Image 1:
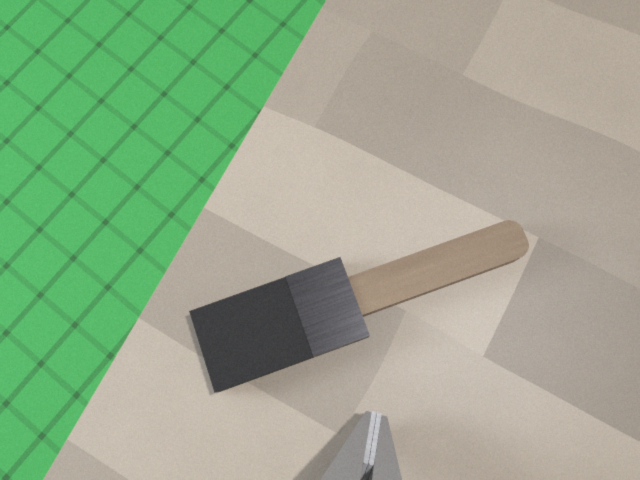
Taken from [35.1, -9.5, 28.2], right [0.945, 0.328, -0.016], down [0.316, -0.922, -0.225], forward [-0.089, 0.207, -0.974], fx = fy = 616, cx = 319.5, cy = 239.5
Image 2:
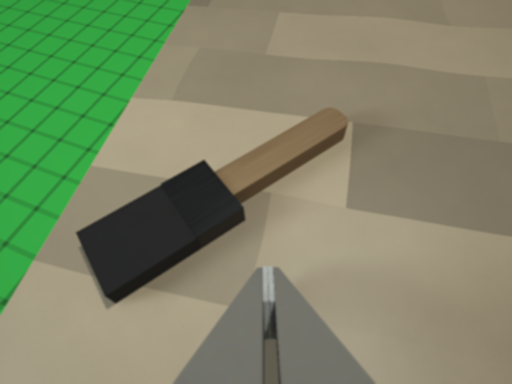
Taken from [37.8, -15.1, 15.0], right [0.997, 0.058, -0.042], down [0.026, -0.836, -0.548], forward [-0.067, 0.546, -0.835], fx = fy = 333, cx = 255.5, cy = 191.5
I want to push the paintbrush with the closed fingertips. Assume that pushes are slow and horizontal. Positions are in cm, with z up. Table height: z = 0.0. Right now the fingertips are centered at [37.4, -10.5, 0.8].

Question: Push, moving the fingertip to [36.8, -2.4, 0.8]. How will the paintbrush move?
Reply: It slides, and turns counterclockwise by about 20° (seen from above).
